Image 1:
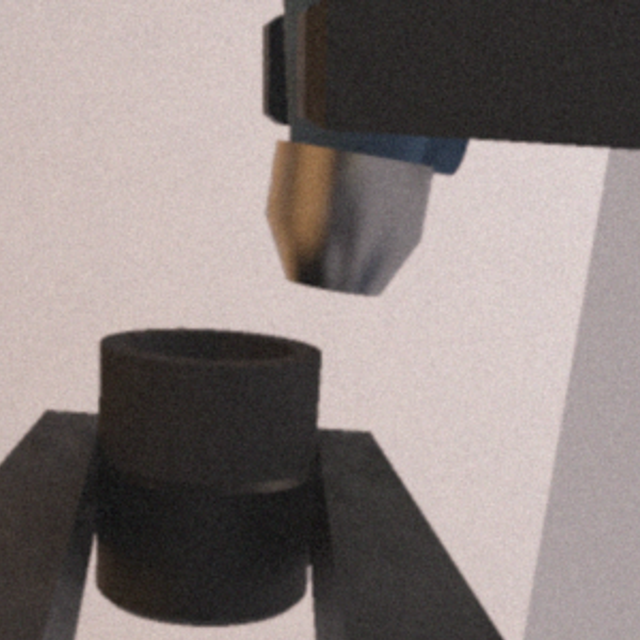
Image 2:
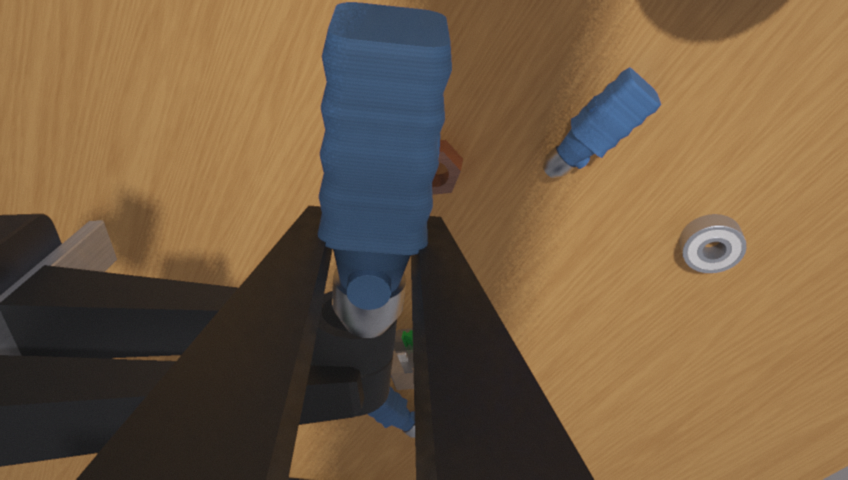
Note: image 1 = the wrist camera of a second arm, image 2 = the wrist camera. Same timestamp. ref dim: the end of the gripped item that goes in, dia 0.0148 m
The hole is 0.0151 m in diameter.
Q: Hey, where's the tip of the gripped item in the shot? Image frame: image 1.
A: (333, 286)
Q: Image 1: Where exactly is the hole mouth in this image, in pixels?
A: (212, 345)
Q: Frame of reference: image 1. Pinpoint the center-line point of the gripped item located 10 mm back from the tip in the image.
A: (351, 179)
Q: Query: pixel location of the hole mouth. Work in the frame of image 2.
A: (354, 312)
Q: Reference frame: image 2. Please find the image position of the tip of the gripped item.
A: (366, 323)
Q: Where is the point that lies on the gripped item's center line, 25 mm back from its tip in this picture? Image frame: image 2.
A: (374, 226)
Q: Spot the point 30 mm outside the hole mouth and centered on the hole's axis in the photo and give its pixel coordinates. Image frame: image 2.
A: (362, 195)
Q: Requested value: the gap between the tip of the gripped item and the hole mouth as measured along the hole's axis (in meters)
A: 0.005
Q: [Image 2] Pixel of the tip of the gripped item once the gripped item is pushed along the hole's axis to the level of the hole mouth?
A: (364, 343)
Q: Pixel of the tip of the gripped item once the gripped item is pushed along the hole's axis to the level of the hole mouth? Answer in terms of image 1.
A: (329, 344)
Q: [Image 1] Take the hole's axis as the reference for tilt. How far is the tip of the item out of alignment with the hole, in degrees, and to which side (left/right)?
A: 5.9 degrees, left
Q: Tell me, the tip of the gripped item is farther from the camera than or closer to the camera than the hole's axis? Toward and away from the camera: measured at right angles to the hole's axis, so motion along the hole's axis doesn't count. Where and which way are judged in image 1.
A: farther
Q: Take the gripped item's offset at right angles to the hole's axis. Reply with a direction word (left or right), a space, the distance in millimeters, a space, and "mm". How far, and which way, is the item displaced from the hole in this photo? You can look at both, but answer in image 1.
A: right 11 mm
